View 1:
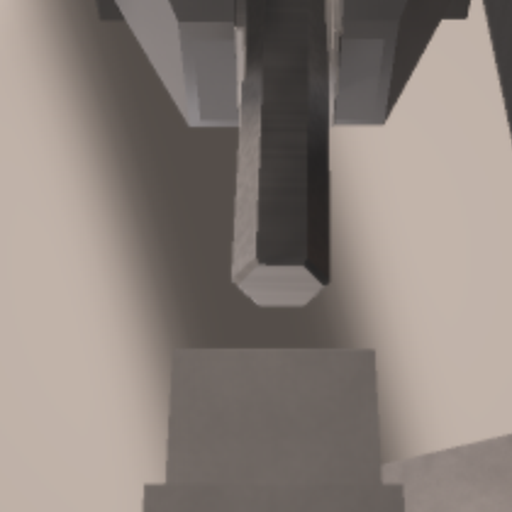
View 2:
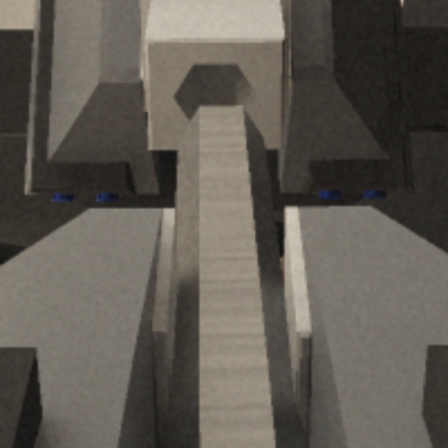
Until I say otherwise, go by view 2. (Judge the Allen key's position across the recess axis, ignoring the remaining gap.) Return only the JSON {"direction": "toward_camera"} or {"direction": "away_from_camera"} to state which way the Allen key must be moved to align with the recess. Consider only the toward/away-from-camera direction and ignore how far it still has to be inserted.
{"direction": "away_from_camera"}
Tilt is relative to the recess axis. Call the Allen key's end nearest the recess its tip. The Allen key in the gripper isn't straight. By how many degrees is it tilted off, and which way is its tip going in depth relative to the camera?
3°, tip away from the camera
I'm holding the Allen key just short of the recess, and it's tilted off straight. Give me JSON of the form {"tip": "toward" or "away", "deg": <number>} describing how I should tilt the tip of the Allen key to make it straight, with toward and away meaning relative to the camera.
{"tip": "toward", "deg": 3}
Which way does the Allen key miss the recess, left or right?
right
